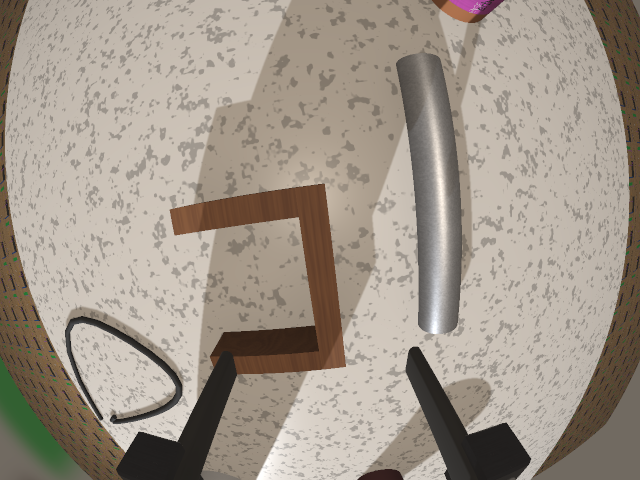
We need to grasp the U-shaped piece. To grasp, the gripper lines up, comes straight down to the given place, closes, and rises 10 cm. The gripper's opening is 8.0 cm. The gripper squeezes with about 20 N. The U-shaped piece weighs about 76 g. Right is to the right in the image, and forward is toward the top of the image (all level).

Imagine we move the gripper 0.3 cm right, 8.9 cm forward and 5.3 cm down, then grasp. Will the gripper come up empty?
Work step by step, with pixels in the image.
Open fingertips: (254, 168) and (394, 166)
Their height above the table: 1.7 cm
Way in: clear.
Between the pads: nothing. They close 0.2 cm to the side of it.
Answer: Yes

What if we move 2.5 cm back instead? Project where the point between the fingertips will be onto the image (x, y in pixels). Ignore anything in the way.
(320, 402)
